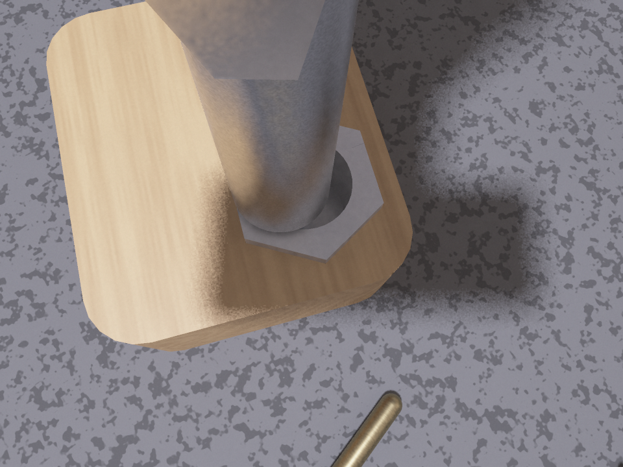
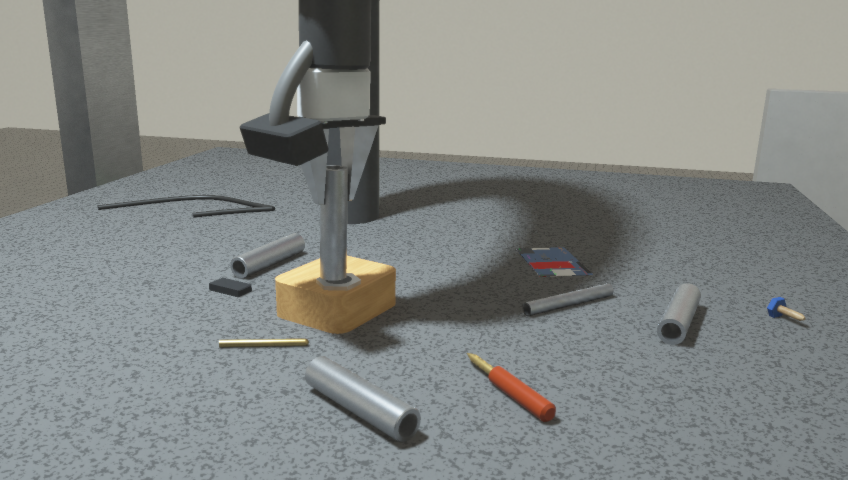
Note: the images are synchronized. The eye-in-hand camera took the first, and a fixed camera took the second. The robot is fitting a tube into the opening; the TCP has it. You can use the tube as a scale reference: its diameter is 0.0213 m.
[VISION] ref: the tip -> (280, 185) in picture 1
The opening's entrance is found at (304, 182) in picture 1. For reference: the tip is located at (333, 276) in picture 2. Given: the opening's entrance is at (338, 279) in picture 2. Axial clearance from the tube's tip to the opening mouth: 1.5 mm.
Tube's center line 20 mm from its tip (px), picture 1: (277, 141)
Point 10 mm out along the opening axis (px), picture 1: (304, 164)
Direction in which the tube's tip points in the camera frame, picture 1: [-0.02, 0.30, 0.95]
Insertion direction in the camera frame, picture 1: [-0.02, 0.27, 0.96]
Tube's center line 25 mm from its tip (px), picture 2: (333, 246)
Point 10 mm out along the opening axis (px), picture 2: (338, 267)
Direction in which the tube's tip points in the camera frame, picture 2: [-0.04, 0.96, 0.27]
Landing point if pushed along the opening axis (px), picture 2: (333, 277)
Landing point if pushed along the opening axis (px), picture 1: (281, 188)
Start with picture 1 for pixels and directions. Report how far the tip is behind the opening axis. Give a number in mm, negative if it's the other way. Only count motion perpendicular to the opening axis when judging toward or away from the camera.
-1.2
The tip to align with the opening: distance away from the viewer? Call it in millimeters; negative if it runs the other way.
+1.2
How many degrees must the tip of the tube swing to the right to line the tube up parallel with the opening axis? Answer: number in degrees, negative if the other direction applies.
+0.1
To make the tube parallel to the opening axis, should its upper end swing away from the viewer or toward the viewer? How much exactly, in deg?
Toward, 1.7°
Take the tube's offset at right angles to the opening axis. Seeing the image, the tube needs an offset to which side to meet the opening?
The right
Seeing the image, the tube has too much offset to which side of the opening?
The left
